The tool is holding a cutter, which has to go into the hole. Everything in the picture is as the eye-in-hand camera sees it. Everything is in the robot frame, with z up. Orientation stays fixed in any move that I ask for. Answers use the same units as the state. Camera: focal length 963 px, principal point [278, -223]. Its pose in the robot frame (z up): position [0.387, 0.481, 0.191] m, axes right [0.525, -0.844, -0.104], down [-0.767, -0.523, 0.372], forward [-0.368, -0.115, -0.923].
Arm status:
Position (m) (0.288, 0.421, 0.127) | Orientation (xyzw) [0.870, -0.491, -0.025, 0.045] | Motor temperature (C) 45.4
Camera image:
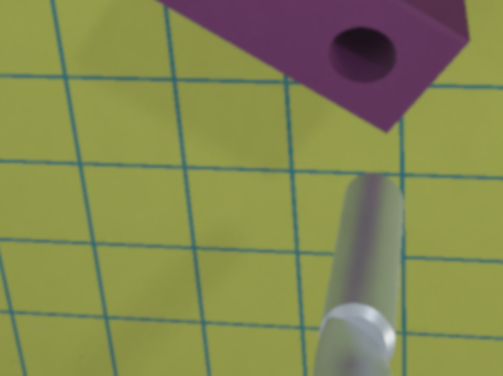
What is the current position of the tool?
(0.288, 0.421, 0.127)
